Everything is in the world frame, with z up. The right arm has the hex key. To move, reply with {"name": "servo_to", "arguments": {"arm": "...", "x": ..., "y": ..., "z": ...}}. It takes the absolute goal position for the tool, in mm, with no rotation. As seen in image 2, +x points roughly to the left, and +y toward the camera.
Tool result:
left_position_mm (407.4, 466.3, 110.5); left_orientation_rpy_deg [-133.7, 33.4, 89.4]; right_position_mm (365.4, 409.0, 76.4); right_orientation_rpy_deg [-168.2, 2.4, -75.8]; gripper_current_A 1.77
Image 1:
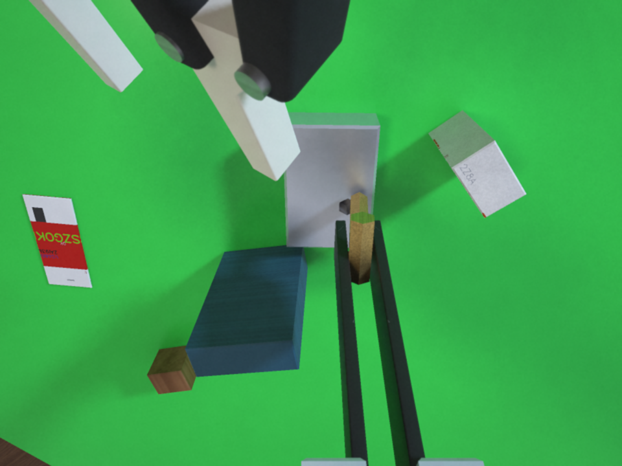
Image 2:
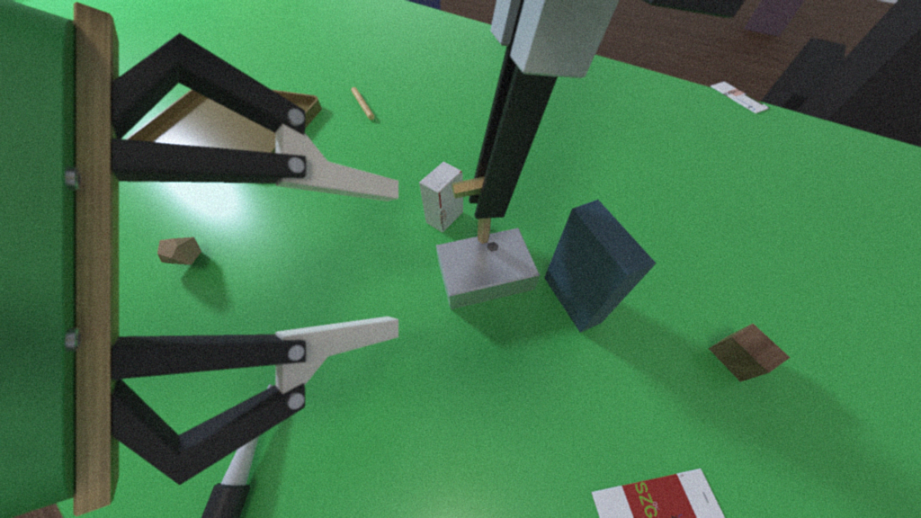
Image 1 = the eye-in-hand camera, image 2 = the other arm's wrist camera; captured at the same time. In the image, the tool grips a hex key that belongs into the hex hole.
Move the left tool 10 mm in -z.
{"name": "servo_to", "arguments": {"arm": "left", "x": 407.4, "y": 466.3, "z": 100.5}}

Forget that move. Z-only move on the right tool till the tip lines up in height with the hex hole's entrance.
{"name": "servo_to", "arguments": {"arm": "right", "x": 365.4, "y": 409.0, "z": 72.1}}
